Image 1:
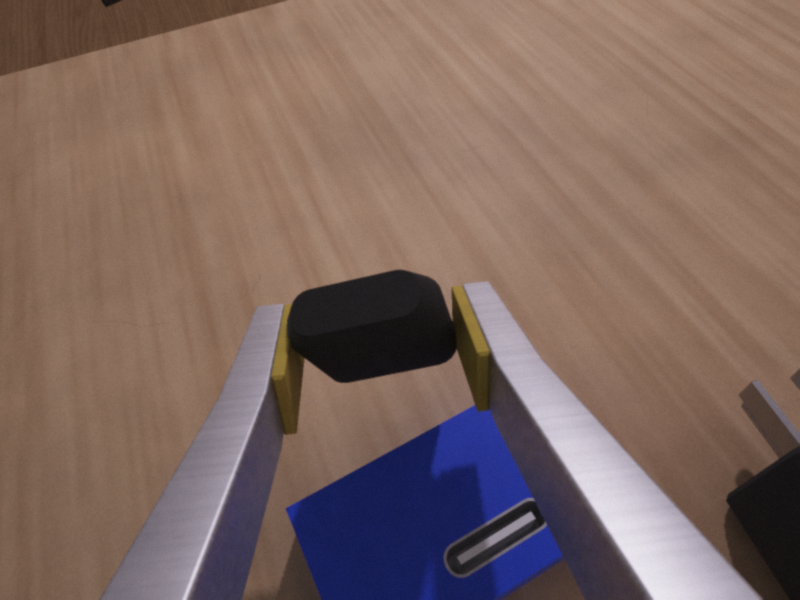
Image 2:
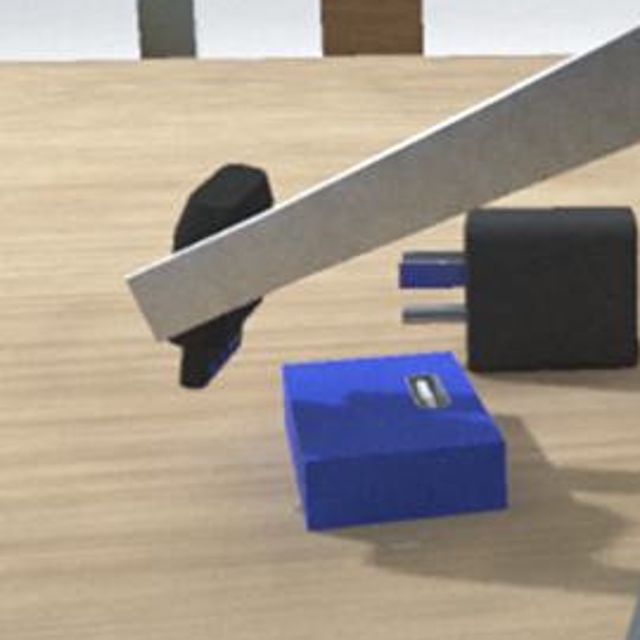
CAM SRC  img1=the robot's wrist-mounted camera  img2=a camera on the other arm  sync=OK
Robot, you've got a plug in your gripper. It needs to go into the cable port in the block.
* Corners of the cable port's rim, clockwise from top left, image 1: [442, 552], [534, 496], [551, 520], [456, 579]
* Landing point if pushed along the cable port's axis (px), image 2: [213, 408]
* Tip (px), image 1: [399, 361]
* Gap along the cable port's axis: 0.90 cm

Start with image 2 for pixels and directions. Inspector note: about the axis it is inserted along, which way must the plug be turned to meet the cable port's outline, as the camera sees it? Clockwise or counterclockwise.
counterclockwise

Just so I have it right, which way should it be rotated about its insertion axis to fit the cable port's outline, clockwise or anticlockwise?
Anticlockwise
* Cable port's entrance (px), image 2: [427, 390]

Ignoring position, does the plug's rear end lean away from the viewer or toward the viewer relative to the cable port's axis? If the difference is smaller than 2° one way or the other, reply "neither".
Toward

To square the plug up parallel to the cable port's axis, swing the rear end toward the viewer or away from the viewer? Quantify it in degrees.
13° away

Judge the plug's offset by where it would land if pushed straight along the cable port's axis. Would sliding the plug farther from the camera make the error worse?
No

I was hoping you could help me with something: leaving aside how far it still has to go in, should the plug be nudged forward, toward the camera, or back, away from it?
back
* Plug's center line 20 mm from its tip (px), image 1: [378, 334]
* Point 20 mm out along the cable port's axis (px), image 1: [506, 510]
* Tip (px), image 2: [210, 363]
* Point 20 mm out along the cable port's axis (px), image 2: [423, 293]
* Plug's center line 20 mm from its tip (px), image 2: [220, 269]

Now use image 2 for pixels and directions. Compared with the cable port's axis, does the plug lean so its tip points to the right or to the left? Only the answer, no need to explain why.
Left

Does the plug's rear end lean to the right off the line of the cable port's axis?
Yes
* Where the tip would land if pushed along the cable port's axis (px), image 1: [402, 380]
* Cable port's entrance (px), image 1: [497, 536]

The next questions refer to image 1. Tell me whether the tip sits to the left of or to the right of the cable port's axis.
Left

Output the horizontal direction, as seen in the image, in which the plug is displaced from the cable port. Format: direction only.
left

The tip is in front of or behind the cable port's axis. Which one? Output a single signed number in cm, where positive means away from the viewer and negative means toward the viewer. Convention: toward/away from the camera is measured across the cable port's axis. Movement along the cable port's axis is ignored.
3.50
